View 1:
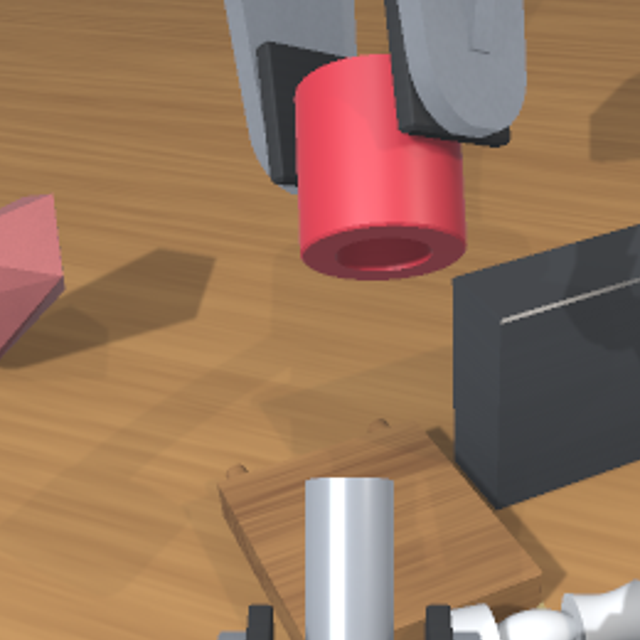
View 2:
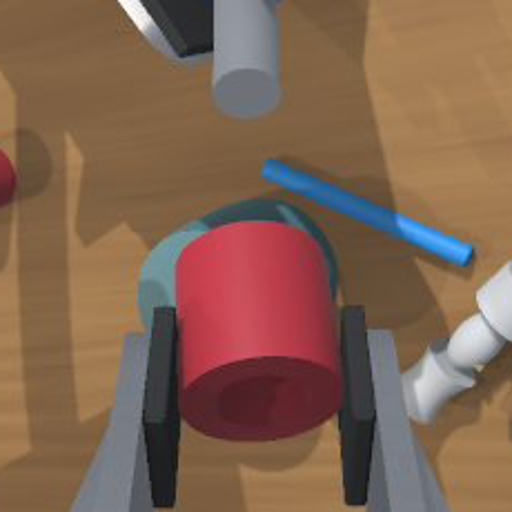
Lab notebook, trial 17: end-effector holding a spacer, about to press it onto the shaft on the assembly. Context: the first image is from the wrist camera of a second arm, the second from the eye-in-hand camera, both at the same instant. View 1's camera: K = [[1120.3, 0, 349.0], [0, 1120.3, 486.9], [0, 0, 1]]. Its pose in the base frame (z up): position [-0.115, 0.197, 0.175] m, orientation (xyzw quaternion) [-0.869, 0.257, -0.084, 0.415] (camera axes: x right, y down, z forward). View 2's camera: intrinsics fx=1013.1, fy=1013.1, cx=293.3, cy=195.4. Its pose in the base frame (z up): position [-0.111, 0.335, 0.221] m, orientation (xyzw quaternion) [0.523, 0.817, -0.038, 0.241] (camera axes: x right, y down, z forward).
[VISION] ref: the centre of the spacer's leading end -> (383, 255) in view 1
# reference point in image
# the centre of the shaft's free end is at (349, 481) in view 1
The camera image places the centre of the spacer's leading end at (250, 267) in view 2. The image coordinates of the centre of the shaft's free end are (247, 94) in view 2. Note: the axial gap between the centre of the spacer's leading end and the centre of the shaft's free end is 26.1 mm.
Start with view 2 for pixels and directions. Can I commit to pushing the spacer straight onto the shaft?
No. Tilt the spacer's back end 3° left, pivoting on its leading end. Move the spacer 5.3 mm to the near side. Then slide it straight on.
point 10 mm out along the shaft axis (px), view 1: (349, 389)
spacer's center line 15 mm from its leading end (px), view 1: (378, 129)
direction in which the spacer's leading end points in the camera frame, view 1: [0.04, 0.99, -0.13]
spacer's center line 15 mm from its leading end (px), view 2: (259, 370)
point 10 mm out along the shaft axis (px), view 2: (248, 146)
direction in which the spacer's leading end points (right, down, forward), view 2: [-0.10, -0.75, 0.66]
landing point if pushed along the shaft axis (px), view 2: (247, 121)
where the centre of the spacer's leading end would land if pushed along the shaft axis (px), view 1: (384, 484)
